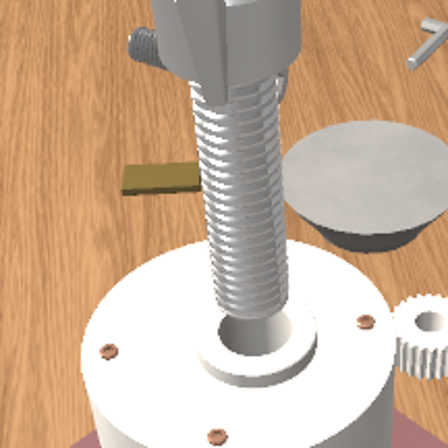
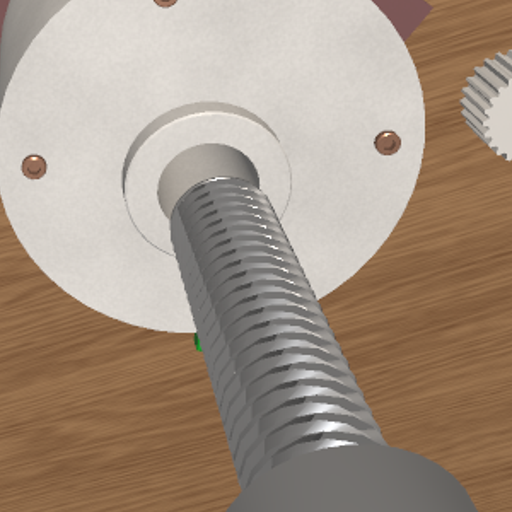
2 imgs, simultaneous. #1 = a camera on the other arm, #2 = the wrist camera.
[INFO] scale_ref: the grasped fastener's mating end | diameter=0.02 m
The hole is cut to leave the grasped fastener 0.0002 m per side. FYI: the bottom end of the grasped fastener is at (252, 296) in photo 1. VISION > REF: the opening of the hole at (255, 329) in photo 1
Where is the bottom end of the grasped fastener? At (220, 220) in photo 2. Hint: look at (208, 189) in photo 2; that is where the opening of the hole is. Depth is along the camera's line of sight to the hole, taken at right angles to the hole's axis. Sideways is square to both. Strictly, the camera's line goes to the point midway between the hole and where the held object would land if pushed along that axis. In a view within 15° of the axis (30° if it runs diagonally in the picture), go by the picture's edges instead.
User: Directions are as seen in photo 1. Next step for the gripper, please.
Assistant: It's lined up and straight, so guide it straight in.
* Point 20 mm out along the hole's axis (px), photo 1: (250, 274)
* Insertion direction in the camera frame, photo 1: [0.03, 0.70, 0.72]
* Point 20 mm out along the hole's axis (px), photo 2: (228, 243)
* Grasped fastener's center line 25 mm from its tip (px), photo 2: (250, 300)
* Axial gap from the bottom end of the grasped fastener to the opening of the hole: 12.1 mm
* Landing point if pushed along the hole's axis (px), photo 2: (209, 189)
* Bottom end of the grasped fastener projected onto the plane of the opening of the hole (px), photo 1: (255, 329)
